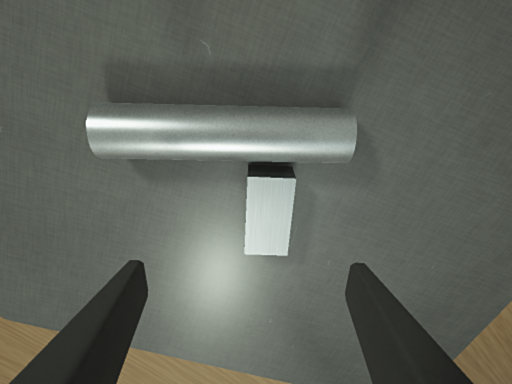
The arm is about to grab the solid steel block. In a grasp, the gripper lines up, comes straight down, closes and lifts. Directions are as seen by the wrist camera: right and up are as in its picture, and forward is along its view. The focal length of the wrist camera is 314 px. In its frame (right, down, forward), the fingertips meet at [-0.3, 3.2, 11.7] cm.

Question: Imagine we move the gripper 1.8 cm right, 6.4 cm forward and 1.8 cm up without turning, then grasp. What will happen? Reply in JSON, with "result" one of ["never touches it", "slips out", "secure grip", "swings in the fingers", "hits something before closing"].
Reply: {"result": "secure grip"}

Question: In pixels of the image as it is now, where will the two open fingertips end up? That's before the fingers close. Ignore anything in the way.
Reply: [216, 215] and [346, 217]

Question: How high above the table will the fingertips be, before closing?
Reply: 0.7 cm

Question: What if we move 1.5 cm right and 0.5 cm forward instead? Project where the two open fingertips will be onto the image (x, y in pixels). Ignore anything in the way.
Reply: [188, 273] and [380, 275]

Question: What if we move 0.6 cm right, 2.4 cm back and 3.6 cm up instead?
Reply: [138, 177] and [392, 182]
